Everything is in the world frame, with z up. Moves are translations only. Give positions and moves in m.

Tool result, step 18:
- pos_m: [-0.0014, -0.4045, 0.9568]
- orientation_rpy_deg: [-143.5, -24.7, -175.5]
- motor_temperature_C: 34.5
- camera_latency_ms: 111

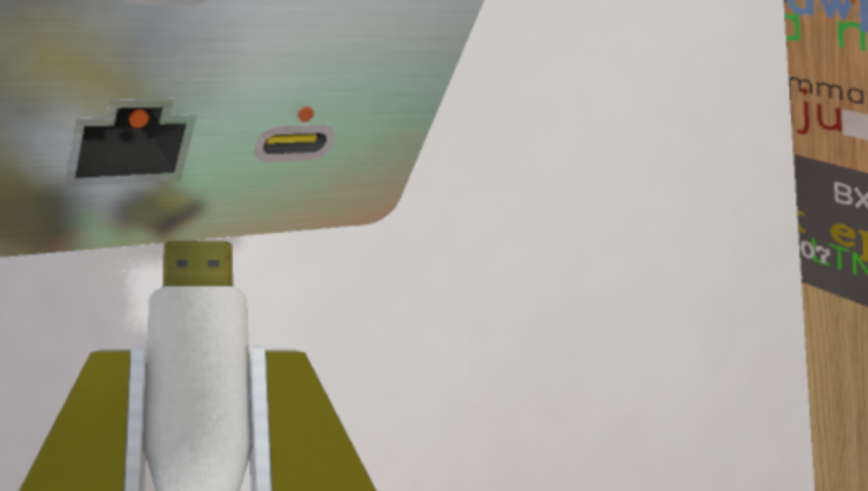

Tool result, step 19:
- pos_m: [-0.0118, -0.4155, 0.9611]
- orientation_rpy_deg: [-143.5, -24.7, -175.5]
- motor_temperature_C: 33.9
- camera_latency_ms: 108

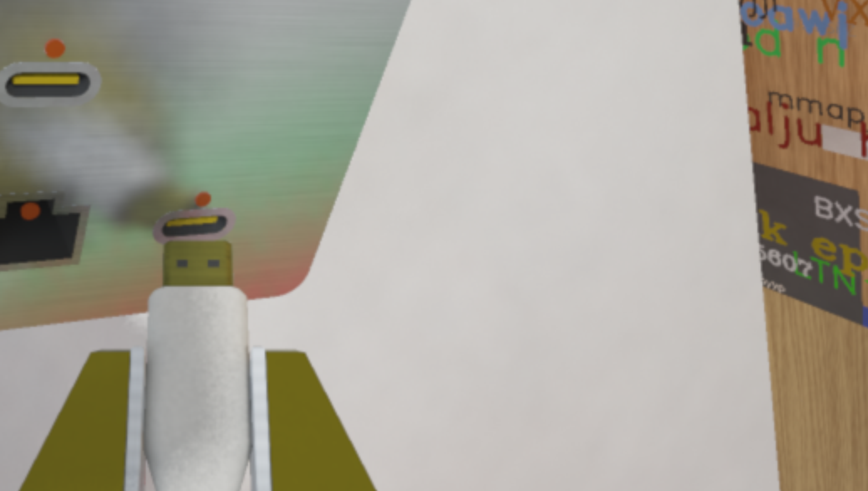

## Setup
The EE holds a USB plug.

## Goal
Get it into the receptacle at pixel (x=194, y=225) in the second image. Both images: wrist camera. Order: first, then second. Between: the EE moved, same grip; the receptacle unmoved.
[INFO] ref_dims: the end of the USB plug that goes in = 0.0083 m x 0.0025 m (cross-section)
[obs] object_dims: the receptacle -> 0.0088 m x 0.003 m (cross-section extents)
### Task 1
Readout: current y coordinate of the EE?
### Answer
-0.4155
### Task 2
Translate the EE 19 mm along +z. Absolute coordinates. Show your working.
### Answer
Now at [-0.0118, -0.4155, 0.9611]
Move by [0.0000, 0.0000, 0.0190]
x: -0.0118 + 0.0000 = -0.0118
y: -0.4155 + 0.0000 = -0.4155
z: 0.9611 + 0.0190 = 0.9801
So: [-0.0118, -0.4155, 0.9801]
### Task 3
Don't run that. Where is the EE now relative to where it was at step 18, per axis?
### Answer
[-0.0104, -0.0110, 0.0043]
